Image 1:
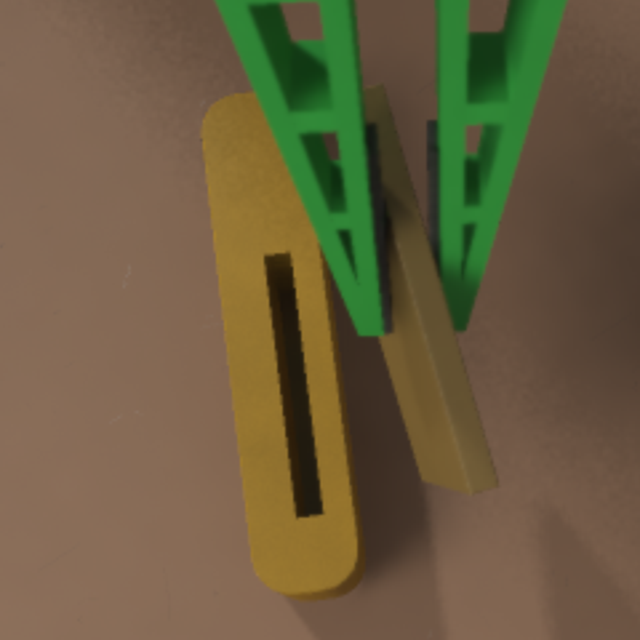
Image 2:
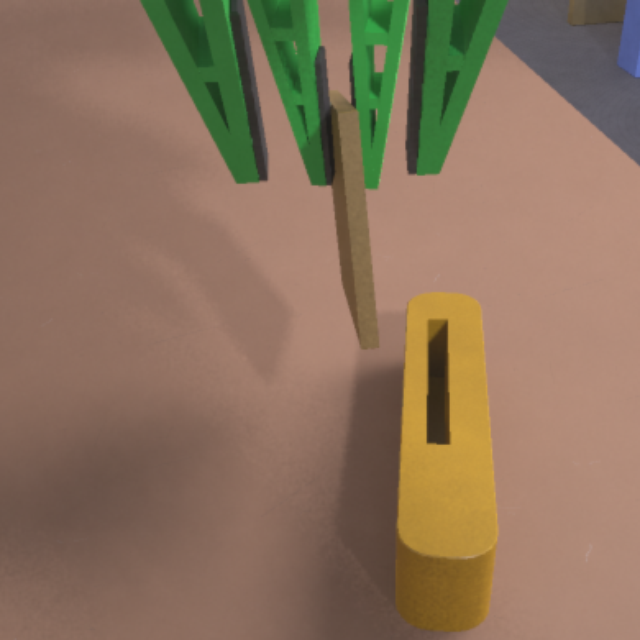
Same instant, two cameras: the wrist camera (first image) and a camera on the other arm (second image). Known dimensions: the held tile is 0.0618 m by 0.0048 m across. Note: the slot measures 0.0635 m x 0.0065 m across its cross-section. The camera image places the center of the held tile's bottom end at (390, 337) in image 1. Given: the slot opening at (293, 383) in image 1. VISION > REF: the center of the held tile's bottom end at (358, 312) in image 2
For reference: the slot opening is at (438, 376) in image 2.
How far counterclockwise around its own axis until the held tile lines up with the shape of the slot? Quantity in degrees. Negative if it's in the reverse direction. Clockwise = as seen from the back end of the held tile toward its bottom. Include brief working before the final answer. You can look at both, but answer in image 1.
Across its bottom, its midline runs from (346, 190) to (432, 477)
Matched to the slot, that would run from (372, 185) to (407, 482)
So it's rolled about 10° counterclockwise
So: -10

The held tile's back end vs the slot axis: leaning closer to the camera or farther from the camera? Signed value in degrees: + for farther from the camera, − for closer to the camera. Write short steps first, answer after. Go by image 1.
Bottom at (390, 337)
50 mm back along its center line: (420, 303)
If it were straight, that would be at (380, 233)
The difference has a component of 74.3 px closer to the camera
At about 6.04 px/mm, that's 74.3 / 6.04 = 12.3 mm
Its back end leans asin(12.3 / 50) = 14° that way, so its bottom points farther from the camera
So: -14

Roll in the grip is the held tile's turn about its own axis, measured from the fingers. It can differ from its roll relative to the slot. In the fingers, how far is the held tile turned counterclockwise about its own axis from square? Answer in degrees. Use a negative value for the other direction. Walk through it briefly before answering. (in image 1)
Across its bottom, its midline runs from (346, 190) to (432, 477)
Square in the fingers, that would run from (382, 185) to (397, 483)
So it's rolled about 14° counterclockwise
So: 14

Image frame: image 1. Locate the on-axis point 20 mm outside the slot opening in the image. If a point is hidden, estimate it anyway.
(280, 356)

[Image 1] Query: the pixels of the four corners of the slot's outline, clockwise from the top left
(263, 255), (290, 251), (323, 514), (295, 518)

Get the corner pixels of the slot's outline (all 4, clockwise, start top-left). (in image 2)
(427, 318), (447, 319), (450, 444), (426, 443)

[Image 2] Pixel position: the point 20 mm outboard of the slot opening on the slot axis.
(440, 320)

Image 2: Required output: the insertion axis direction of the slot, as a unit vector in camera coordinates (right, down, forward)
[0.02, 0.80, 0.61]

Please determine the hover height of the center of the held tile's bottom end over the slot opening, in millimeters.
22.1 mm

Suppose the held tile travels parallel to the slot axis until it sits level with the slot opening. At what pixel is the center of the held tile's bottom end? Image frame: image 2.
(359, 374)

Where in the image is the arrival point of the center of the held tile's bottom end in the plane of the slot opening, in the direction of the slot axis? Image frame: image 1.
(393, 368)

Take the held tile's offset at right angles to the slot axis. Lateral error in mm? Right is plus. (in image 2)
-23.7 mm
